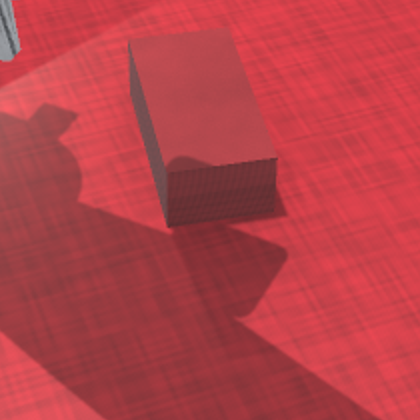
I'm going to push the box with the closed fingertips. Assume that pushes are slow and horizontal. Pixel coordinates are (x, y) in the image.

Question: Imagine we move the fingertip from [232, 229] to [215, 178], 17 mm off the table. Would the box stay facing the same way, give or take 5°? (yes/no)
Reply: yes
